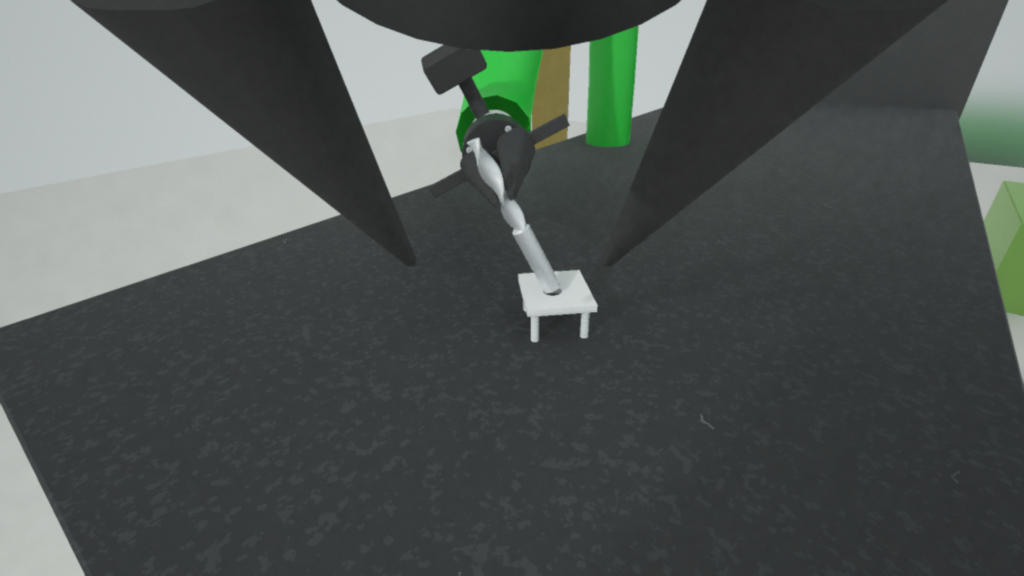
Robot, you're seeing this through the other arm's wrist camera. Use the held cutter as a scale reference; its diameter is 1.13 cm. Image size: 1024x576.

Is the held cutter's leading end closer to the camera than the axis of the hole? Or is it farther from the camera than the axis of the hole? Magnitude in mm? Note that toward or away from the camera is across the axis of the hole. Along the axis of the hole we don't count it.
Closer, 2.3 mm
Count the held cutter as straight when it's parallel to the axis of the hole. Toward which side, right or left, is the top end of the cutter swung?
left
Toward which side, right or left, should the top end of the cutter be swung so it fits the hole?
right
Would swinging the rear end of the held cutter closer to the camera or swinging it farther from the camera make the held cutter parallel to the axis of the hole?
Farther
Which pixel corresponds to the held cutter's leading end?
(552, 288)
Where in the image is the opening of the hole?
(552, 291)
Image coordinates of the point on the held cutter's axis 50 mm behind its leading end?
(517, 223)
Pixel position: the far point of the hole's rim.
(552, 286)
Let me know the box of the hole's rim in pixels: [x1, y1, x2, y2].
[542, 286, 561, 295]
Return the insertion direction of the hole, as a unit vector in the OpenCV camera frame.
[0.02, 0.88, 0.48]
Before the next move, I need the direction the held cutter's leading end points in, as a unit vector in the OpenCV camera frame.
[0.46, 0.78, 0.43]
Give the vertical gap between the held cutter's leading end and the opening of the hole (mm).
3.1 mm
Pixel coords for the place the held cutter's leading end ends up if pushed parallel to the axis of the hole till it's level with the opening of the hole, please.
(552, 292)
